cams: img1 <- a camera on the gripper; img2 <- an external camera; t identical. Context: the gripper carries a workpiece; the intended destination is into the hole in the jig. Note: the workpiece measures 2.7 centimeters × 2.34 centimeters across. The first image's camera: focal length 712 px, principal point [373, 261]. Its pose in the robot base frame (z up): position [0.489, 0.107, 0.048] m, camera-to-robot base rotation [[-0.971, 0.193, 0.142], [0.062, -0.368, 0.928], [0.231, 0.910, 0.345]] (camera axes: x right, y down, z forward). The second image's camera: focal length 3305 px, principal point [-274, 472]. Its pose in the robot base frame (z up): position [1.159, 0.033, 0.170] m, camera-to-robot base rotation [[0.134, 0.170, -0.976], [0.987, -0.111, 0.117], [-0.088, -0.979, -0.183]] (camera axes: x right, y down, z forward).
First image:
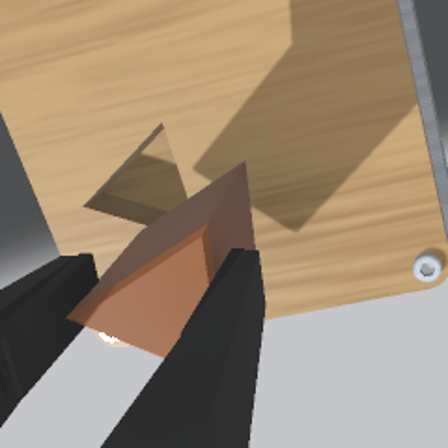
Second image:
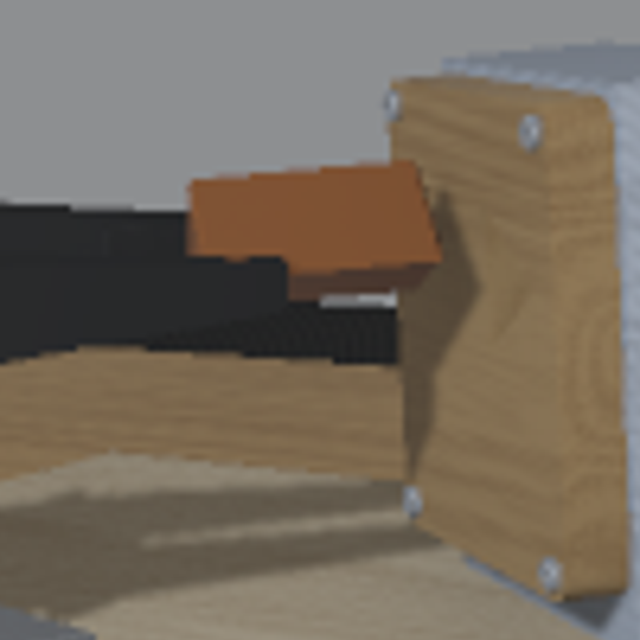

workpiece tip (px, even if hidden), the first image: [216, 224]
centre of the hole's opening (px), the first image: [149, 191]
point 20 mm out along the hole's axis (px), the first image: [113, 220]
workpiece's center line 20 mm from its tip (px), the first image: [198, 256]
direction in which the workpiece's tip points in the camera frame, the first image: [-0.04, -0.35, 0.94]
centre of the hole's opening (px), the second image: [502, 282]
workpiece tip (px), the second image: [427, 236]
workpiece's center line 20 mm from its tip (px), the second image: [325, 246]
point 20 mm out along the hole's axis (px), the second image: [401, 293]
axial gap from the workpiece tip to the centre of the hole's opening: 9 mm
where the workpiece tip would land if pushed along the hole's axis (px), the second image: [471, 232]
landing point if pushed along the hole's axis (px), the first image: [226, 211]

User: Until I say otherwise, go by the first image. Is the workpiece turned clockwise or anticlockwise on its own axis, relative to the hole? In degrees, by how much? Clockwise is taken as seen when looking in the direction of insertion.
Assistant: 10° clockwise

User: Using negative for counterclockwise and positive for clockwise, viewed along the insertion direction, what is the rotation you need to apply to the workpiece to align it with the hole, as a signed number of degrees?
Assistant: -10°

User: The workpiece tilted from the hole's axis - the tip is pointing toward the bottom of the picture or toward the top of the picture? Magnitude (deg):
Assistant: 1° down

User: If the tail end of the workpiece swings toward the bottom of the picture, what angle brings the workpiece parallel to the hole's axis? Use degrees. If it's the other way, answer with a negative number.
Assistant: +1

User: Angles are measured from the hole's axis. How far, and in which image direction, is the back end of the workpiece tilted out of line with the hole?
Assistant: 6° to the right

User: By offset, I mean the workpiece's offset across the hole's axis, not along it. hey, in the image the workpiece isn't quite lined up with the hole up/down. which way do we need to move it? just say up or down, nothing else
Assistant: up

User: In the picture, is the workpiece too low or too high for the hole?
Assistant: It's too low in the picture.

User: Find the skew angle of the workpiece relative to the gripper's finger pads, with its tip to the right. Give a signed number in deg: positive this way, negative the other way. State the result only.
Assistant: -6

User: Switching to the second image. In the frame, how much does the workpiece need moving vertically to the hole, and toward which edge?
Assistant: 10 mm, toward the bottom edge

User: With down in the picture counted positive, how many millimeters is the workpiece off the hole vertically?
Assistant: -10 mm
